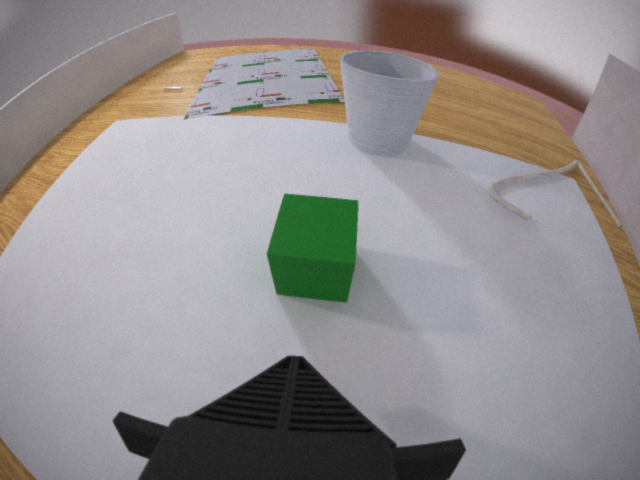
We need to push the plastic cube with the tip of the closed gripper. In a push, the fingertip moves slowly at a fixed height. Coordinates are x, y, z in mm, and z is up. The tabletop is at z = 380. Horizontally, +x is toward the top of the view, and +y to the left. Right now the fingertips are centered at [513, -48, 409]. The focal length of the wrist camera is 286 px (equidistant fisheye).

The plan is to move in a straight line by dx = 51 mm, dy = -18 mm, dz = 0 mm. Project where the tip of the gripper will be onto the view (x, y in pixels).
[333, 267]

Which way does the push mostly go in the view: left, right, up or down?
up

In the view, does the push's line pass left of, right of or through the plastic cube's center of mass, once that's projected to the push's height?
Right of it

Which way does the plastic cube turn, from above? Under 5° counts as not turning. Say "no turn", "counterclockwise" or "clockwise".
counterclockwise

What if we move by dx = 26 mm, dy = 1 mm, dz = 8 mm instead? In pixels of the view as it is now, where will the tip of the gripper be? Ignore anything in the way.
[293, 304]

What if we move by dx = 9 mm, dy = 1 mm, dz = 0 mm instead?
[294, 344]

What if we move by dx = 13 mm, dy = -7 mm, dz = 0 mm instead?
[310, 337]

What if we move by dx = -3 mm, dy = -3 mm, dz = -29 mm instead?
[304, 381]

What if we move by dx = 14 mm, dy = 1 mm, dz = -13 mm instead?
[295, 342]
